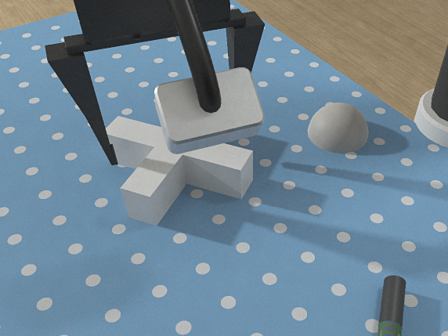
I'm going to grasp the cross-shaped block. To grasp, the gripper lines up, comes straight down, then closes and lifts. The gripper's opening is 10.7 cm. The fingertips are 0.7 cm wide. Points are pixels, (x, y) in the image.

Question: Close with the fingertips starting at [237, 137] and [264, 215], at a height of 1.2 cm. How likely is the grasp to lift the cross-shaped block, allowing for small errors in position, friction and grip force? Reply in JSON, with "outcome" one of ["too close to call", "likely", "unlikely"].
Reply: {"outcome": "unlikely"}
